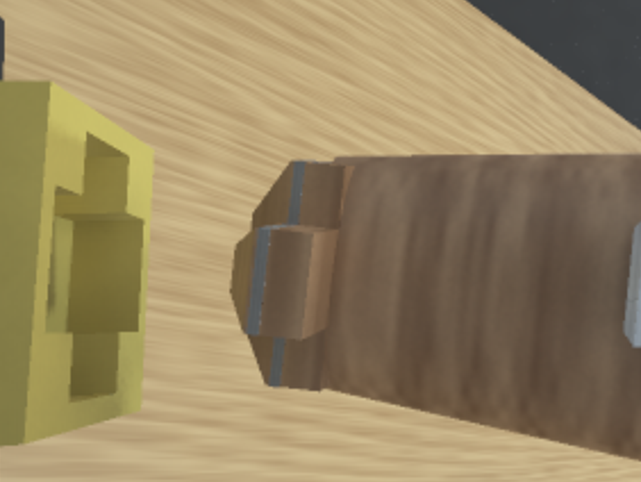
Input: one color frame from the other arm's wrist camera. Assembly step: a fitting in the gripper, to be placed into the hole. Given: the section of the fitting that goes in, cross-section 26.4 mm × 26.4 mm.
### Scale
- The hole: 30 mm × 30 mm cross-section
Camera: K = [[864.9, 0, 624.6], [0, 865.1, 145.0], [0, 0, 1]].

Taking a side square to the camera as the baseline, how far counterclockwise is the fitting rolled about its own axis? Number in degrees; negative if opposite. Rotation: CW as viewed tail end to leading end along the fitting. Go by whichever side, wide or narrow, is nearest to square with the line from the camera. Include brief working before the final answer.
Across its leading end, its midline runs from x=251, y=313 to x=262, y=212
Square to the camera, that would run from x=247, y=314 to x=265, y=212
So it's rolled about 9° counterclockwise
Answer: +9
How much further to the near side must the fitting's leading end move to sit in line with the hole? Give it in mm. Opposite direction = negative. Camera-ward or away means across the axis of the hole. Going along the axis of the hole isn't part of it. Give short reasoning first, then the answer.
Leading end at x=256, y=262, hole at x=102, y=267
Gap along the axis ≈ 17.3 mm
Pushed straight in, it lands at x=101, y=268
Its miss has a component of 1.0 px to the near side
Scale that way ≈ 3.01 px/mm
Offset = 1.0 / 3.01 = 0.3 mm
Answer: -0.3
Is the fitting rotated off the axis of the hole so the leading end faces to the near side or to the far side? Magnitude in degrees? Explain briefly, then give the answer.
If it were straight, the fitting would be seen about 80° from end-on
It's seen about 66° from end-on
Its tail end leans 80 - 66 = 14° to the near side, so its leading end points to the far side
Answer: far side, 14°
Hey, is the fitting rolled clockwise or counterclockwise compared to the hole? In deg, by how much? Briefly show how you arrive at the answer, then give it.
Across its leading end, its midline runs from x=251, y=313 to x=262, y=212
Matched to the hole, that would run from x=246, y=314 to x=266, y=212
So it's rolled about 10° counterclockwise
Answer: counterclockwise, 10°
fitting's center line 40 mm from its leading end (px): x=578, y=297
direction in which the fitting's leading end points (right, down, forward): [-0.99, -0.10, 0.03]
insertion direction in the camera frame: [-0.97, 0.01, -0.23]
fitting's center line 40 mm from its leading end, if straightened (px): x=576, y=250
